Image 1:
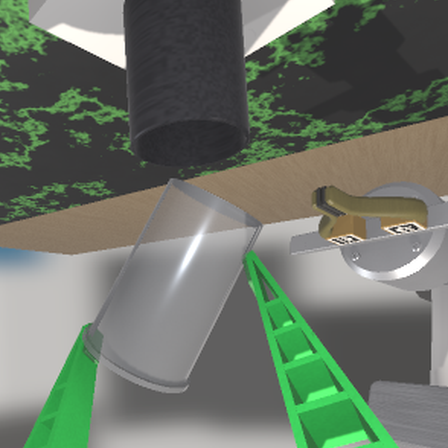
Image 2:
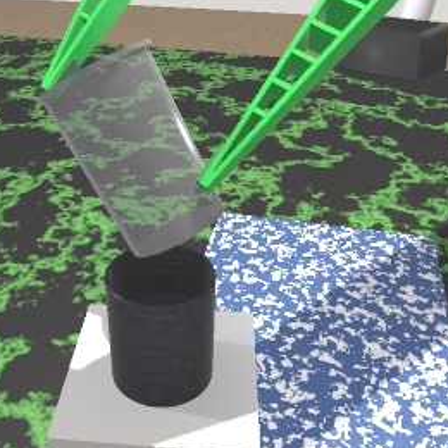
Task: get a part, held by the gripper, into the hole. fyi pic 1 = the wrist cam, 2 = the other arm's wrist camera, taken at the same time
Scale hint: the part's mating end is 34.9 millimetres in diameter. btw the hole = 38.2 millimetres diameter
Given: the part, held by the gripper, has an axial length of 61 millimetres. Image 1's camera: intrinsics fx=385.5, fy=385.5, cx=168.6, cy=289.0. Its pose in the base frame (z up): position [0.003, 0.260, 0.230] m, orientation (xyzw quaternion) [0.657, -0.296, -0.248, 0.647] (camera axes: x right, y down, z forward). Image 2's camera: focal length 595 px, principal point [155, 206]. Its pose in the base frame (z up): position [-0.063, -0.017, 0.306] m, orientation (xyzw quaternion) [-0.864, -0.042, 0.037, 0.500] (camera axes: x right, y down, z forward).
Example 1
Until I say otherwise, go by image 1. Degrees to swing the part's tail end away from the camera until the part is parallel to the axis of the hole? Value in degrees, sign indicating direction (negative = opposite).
-8
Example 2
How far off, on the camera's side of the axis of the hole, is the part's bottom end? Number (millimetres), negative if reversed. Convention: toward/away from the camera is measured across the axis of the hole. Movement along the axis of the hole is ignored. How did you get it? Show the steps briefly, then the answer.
Image 1: tip at [216, 203], hole at [189, 146]
Image 2: tip at [179, 230], hole at [160, 272]
Let g be the gap along the axis, d the offset away from image 1's camera, and s the offset to the right in image 1
s ≈ 7.9 mm
In image 1 it looks 18.5 mm out along the axis: 0.92 g + 0.38 d - 0.01 s = 18.5
In image 2 it looks 14.4 mm out along the axis: 0.81 g - 0.41 d - 0.42 s = 14.4
Solving: g = 20.9 mm, d = -1.8 mm
Answer: +1.8
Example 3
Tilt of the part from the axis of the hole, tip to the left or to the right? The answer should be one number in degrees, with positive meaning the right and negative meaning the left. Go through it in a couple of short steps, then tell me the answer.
Tip at [216, 203]
50 mm back along its center line: [150, 331]
If it were straight, that would be at [225, 352]
The difference has a component of 75.5 px to the left
At about 2.91 px/mm, that's 75.5 / 2.91 = 25.9 mm
Its tail end leans asin(25.9 / 50) = 31° that way, so its tip points to the right
Answer: +31
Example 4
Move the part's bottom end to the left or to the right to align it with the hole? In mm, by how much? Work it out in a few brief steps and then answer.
Tip at [216, 203], hole at [189, 146]
Gap along the axis ≈ 20.9 mm
Pushed straight in, it lands at [212, 142]
Its miss has a component of 23.1 px to the right
Scale that way ≈ 2.94 px/mm
Offset = 23.1 / 2.94 = 7.9 mm
Answer: 7.9 mm left
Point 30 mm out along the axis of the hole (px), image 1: [195, 232]
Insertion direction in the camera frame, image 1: [-0.06, -1.00, 0.04]
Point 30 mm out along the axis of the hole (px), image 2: [158, 201]
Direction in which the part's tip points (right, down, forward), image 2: [0.47, 0.87, 0.17]
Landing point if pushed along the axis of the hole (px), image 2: [179, 279]
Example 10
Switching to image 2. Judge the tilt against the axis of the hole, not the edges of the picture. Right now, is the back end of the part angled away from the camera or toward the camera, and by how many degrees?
Away from the camera, 18 degrees
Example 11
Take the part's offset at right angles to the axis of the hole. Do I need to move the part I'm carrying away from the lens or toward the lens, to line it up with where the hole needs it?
I need to move it away from the lens.
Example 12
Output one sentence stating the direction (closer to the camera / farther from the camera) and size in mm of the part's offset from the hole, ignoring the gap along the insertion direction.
The part is 4.1 mm closer to the camera.
